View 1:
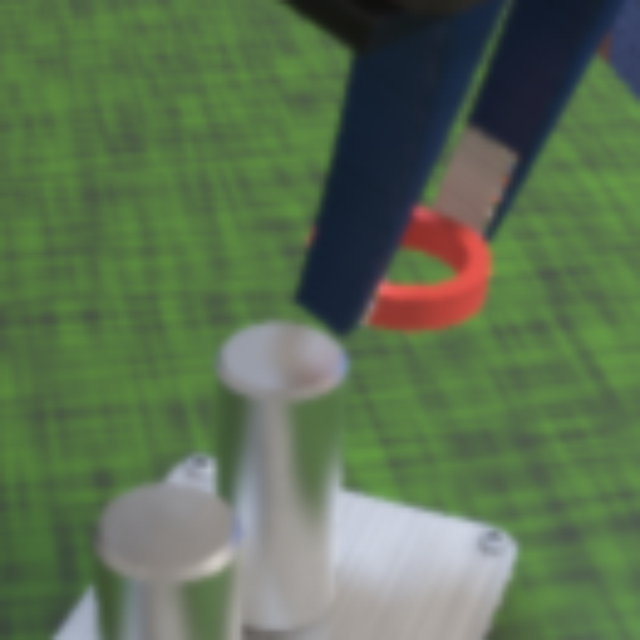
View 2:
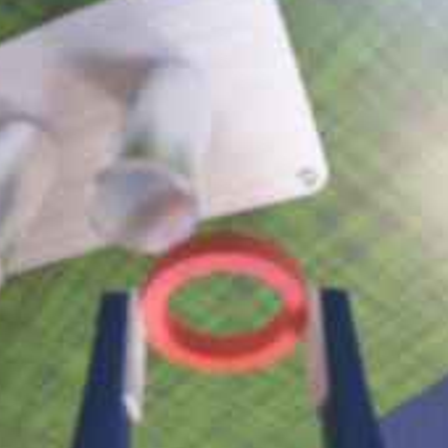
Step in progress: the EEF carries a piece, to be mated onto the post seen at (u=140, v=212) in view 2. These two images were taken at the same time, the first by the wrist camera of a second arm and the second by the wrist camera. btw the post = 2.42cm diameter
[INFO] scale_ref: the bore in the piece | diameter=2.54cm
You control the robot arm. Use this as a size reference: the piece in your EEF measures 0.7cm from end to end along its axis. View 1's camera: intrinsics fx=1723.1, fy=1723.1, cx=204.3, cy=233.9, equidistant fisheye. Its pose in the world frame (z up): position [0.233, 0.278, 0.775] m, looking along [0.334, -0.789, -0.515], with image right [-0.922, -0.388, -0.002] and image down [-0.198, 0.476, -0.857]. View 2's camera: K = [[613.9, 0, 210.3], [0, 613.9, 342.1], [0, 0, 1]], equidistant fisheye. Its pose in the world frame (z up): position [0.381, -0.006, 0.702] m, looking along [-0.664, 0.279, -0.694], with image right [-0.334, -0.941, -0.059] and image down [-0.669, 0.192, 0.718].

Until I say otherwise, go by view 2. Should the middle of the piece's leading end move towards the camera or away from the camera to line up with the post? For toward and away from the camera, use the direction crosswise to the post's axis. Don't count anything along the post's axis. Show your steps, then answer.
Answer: View 2: leading end at (224, 293), post at (140, 212)
View 1: leading end at (395, 281), post at (280, 355)
Let g be the gap along the axis, d the offset away from view 2's camera, and s the offset to the right in view 2
s ≈ 19.7 mm
In view 2 it looks 11.7 mm out along the axis: 0.58 g + 0.81 d - 0.11 s = 11.7
In view 1 it looks 13.8 mm out along the axis: 0.82 g - 0.43 d + 0.38 s = 13.8
Solving: g = 12.1 mm, d = 8.4 mm
=> towards

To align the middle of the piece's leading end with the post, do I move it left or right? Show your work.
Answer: Leading end at (224, 293), post at (140, 212)
Gap along the axis ≈ 12.0 mm
Pushed straight on, it lands at (226, 257)
Its miss has a component of 92.1 px right
Scale that way ≈ 4.68 px/mm
Offset = 92.1 / 4.68 = 19.7 mm
=> left

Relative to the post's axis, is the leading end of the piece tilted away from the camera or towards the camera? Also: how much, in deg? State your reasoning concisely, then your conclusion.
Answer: Leading end at (224, 293)
10 mm back along its center line: (224, 329)
If it were straight, that would be at (222, 328)
The difference has a component of 1.1 px away from the camera
At about 3.71 px/mm, that's 1.1 / 3.71 = 0.3 mm
Its tail end leans asin(0.3 / 10) = 2° that way, so its leading end points towards the camera
=> towards, 2°
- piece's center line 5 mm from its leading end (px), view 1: (398, 258)
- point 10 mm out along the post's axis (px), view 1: (282, 309)
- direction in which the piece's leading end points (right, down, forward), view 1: [-0.06, 0.86, 0.50]
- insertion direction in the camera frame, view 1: [0.00, 0.86, 0.52]
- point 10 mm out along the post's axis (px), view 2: (133, 240)
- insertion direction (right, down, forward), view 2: [0.06, -0.72, 0.69]
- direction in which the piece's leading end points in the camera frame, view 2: [0.00, -0.75, 0.67]
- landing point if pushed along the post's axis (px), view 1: (391, 336)

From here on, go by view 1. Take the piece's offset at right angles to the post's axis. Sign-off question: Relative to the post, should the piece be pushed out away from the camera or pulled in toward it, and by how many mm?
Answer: In toward the camera, 7.6 mm

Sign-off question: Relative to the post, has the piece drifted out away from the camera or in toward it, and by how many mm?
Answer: Out away from the camera, 7.6 mm
